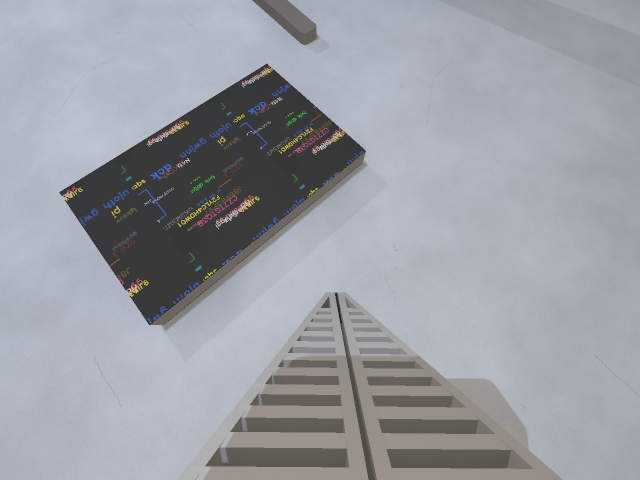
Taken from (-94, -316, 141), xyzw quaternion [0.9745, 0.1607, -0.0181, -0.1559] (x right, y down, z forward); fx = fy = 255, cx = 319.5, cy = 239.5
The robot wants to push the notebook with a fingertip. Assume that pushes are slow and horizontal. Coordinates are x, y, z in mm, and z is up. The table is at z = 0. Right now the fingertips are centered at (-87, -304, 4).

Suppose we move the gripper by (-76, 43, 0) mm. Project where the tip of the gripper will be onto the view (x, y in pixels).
(235, 192)

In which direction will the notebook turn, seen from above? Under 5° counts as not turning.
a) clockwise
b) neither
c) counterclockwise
b

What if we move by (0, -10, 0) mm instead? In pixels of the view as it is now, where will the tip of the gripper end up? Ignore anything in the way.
(329, 322)
